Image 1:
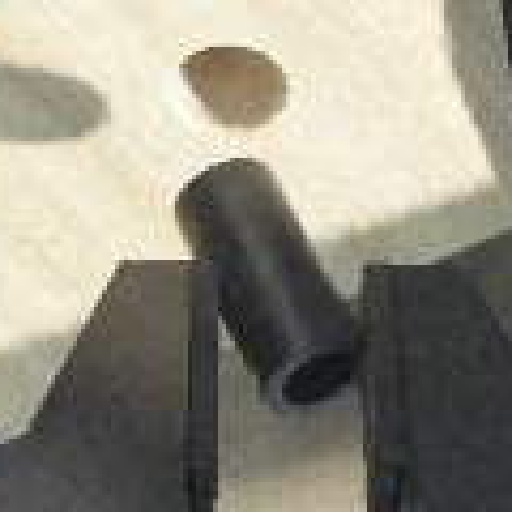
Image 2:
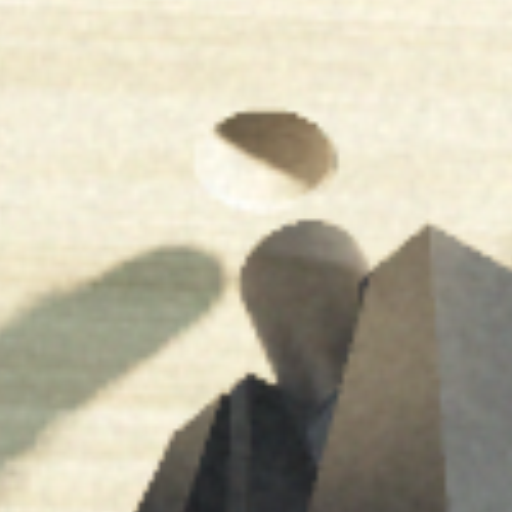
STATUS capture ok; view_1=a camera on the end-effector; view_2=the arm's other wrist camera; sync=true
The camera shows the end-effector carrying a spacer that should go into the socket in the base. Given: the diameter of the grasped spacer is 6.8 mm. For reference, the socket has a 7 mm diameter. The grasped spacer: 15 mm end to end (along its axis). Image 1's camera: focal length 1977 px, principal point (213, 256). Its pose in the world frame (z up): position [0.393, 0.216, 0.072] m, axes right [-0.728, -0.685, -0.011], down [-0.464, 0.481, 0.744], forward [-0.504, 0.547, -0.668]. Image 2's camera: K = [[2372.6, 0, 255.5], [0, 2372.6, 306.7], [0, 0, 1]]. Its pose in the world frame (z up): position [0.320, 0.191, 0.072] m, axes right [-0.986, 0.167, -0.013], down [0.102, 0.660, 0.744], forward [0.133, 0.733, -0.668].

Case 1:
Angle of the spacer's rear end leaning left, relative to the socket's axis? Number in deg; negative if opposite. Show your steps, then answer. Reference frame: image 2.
Tip at (302, 277)
10 mm back along its center line: (352, 381)
If it were straight, that would be at (302, 428)
The difference has a component of 49.0 px right
At about 20.64 px/mm, that's 49.0 / 20.64 = 2.4 mm
Its rear end leans asin(2.4 / 10) = 14° that way, so its tip points left
So: -14
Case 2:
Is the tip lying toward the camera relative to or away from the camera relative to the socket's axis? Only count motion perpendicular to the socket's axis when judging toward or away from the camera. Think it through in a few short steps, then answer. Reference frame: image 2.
Image 2: tip at (302, 277), socket at (265, 161)
Image 1: tip at (225, 198), socket at (227, 90)
Let g be the gap along the axis, d the offset away from image 2's camera, and s the offset to the right in image 2
s ≈ 2.0 mm
In image 2 it looks 6.0 mm out along the axis: 0.7 g + 0.71 d - 0.01 s = 6.0
In image 1 it looks -0.1 mm across the axis (right is positive): -0.79 d + 0.61 s = -0.1
Solving: g = 6.9 mm, d = 1.7 mm
So: Away
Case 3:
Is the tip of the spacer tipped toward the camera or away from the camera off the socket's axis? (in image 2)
Away
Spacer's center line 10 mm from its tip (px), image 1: (287, 318)
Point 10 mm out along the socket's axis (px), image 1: (226, 207)
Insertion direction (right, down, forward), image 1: [0.01, -0.74, 0.67]
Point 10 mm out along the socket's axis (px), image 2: (263, 301)
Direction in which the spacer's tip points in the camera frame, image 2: [-0.22, -0.51, 0.83]
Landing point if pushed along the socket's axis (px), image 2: (302, 183)
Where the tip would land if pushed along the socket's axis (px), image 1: (226, 119)
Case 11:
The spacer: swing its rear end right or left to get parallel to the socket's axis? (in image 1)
Left
